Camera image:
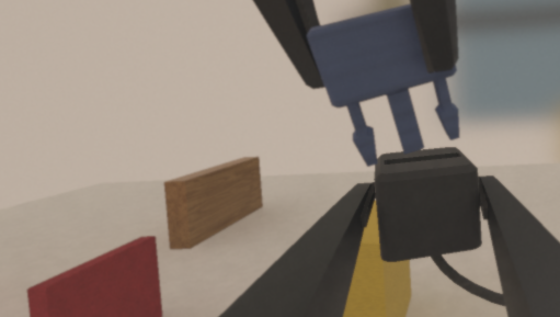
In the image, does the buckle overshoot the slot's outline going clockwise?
No.

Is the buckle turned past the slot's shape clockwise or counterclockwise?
counterclockwise

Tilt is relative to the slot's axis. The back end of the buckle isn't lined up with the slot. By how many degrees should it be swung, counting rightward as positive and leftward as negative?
+10°

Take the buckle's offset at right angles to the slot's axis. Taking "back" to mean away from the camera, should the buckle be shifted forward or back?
back

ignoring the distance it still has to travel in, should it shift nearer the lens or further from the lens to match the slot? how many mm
further from the lens, 44 mm

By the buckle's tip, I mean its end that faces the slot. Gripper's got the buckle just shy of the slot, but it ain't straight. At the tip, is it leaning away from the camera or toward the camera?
Away

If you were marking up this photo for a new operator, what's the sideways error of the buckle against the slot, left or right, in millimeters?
Left, 3 mm

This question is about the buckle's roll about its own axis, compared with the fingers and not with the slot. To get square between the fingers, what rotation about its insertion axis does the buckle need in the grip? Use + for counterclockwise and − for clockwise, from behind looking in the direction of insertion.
-28°
